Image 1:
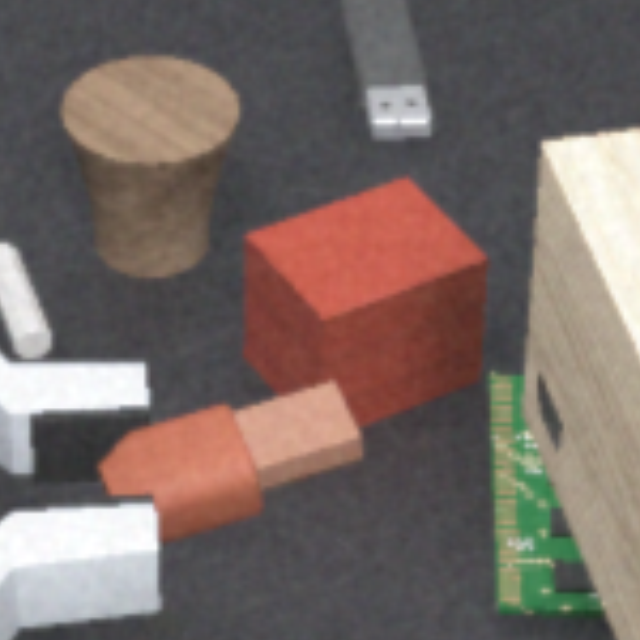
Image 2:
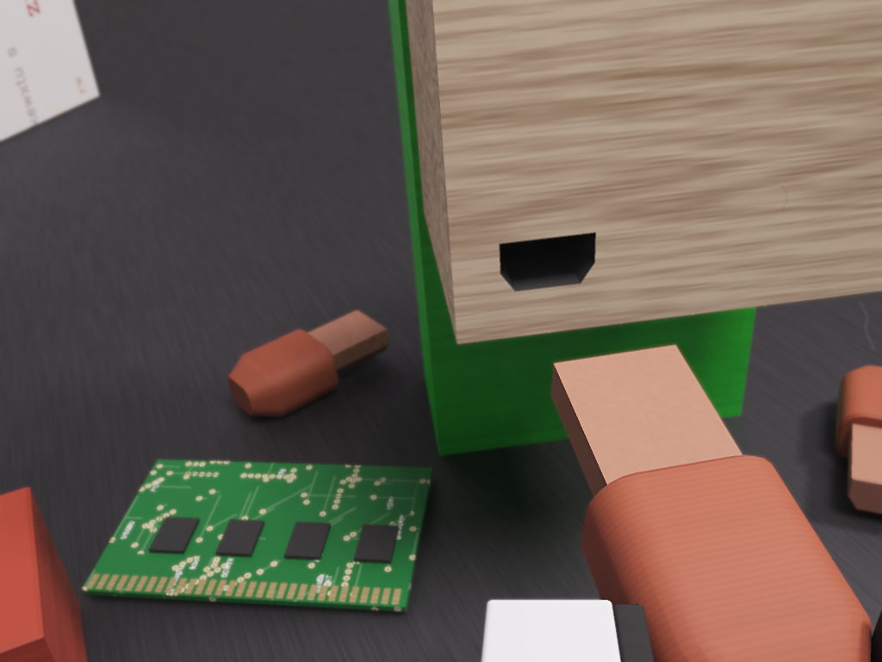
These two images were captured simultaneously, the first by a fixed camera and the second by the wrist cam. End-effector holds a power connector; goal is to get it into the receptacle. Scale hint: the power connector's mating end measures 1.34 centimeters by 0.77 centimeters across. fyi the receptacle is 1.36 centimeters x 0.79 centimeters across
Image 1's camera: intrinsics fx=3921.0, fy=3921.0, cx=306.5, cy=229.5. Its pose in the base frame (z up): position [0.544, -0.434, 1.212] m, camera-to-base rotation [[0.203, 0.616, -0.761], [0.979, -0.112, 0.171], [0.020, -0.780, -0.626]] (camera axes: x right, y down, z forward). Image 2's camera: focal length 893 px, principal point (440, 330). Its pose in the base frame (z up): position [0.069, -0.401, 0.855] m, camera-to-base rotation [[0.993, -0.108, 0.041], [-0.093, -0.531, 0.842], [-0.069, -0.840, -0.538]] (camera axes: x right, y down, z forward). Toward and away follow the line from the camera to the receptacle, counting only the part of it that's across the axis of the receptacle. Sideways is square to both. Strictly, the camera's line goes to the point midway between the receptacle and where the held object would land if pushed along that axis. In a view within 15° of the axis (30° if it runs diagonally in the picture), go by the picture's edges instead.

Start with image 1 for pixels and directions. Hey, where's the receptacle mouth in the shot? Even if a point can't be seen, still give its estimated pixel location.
(549, 414)
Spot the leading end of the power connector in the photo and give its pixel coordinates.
(350, 425)
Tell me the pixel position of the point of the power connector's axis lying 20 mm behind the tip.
(231, 462)
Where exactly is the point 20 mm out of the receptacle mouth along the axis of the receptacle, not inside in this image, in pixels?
(429, 431)
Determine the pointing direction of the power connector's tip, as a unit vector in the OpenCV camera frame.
[0.95, -0.28, 0.15]
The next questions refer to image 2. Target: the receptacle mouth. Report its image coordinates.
(547, 263)
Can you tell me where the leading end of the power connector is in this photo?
(610, 379)
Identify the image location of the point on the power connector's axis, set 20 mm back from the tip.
(685, 527)
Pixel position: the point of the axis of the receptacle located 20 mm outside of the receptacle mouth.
(584, 339)
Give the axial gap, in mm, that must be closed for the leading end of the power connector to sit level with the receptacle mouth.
32.9 mm
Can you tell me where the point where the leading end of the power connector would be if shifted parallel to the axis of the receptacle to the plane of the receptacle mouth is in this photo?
(543, 242)
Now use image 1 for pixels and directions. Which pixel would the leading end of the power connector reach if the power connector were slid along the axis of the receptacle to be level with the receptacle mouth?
(549, 396)
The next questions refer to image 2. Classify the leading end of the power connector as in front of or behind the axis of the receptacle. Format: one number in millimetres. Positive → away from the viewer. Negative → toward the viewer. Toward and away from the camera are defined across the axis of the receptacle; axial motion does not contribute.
-3.2
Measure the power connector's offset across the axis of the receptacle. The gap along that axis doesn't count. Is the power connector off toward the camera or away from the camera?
toward the camera
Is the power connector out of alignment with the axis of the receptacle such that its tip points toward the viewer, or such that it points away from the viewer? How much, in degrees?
9° toward
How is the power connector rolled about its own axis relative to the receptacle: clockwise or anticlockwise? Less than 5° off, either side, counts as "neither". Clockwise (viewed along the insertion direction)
neither
